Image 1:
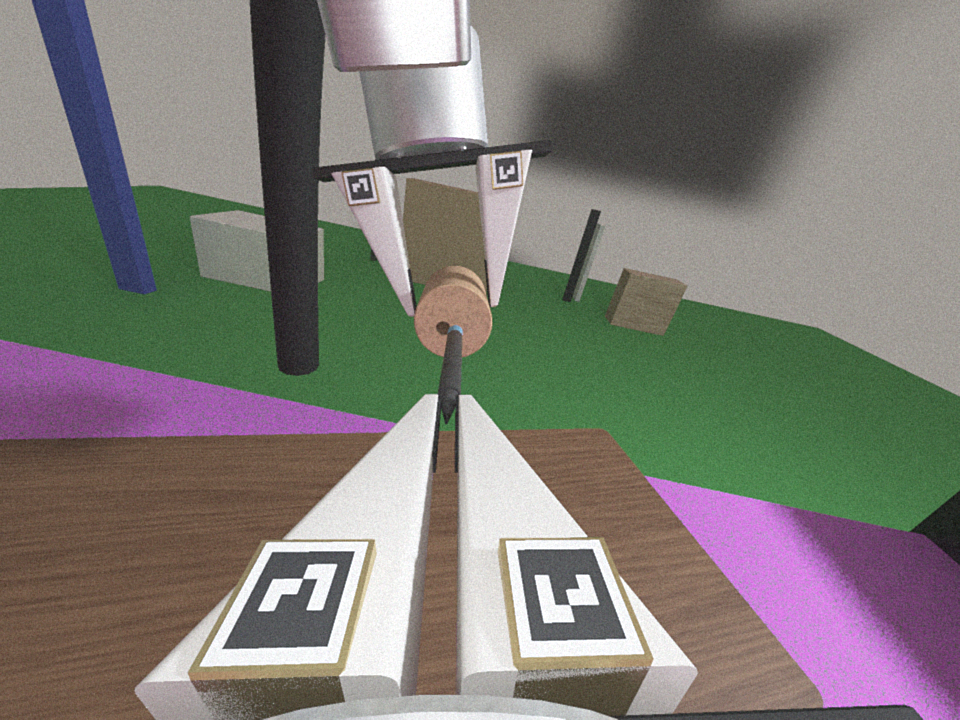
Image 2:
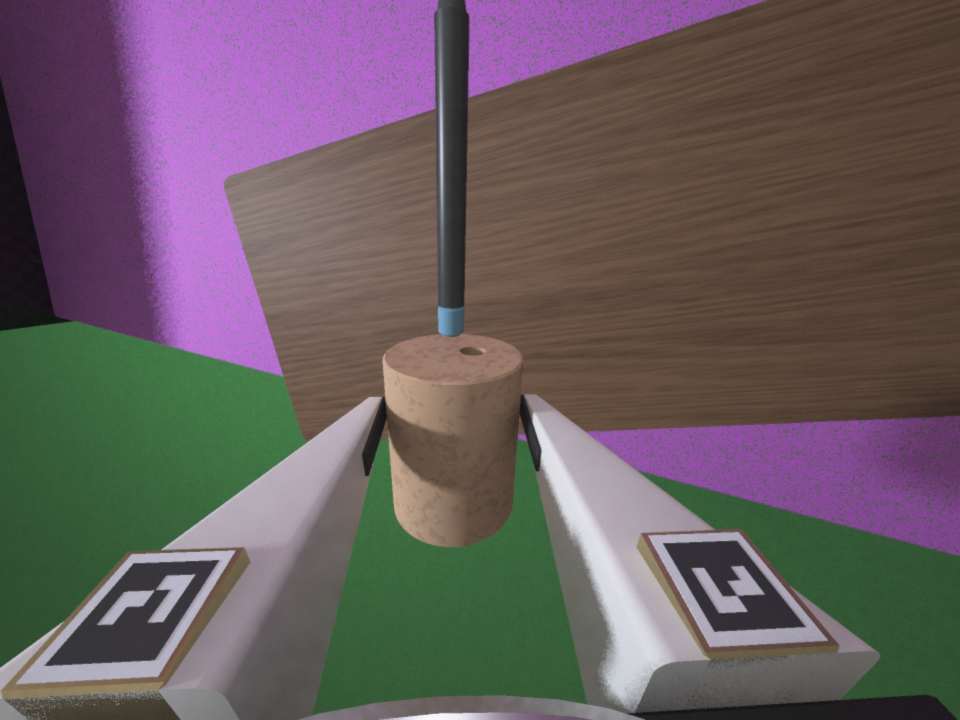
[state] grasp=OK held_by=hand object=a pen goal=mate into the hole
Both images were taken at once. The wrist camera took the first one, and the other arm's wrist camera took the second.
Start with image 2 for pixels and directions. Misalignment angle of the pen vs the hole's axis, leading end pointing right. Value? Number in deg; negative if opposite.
0
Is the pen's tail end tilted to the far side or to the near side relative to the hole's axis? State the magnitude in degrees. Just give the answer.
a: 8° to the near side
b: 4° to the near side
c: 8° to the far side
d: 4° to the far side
b
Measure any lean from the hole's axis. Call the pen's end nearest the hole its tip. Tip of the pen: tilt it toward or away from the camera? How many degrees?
Toward, 4°
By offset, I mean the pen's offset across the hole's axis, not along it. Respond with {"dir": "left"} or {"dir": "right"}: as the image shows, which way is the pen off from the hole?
{"dir": "left"}
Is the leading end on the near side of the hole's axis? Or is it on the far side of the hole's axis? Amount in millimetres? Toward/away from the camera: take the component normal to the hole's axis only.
0.7 mm to the far side
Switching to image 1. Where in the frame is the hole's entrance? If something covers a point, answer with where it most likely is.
[443, 328]
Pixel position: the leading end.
[455, 331]
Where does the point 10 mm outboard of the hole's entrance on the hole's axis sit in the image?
[442, 334]
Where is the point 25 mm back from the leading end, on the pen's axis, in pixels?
[454, 345]
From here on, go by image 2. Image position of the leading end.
[451, 333]
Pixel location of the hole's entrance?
[472, 351]
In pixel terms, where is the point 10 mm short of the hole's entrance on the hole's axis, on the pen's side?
[473, 323]
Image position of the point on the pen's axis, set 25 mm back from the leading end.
[451, 260]
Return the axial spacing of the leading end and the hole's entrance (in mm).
6.3
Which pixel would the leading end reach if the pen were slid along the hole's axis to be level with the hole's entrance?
[451, 350]
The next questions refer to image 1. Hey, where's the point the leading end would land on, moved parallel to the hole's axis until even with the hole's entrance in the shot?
[455, 328]
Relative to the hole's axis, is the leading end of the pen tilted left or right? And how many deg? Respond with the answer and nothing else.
1° right
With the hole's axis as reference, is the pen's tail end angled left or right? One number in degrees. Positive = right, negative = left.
-1
